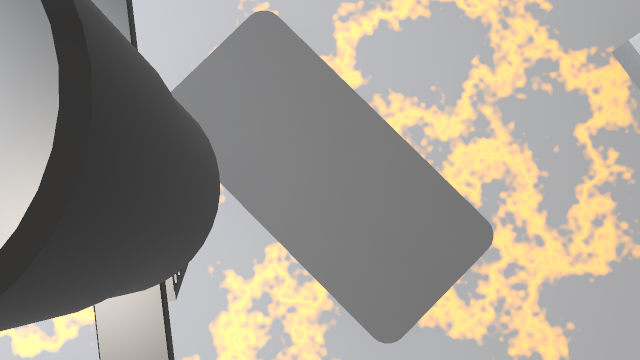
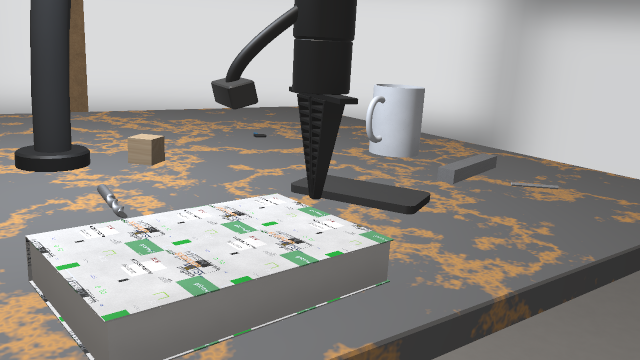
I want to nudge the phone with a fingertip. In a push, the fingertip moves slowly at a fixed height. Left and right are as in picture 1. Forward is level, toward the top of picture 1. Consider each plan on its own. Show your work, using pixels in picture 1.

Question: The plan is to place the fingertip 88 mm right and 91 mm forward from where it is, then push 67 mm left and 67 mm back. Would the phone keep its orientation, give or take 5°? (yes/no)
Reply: Center of mass: [324, 173]
Path: [378, 23] to [239, 160]
Looking along the push, its line passes 33 mm right of the center of mass.
Pushing on the right turns it counterclockwise.
Answer: no

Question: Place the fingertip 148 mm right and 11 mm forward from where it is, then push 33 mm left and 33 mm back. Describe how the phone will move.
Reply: Center of mass: [324, 173]
Path: [507, 187] to [438, 257]
Looking along the push, its line passes 65 mm left of the center of mass.
Pushing on the left turns it clockwise.
Answer: It slides, and turns clockwise by about 15° (seen from above).
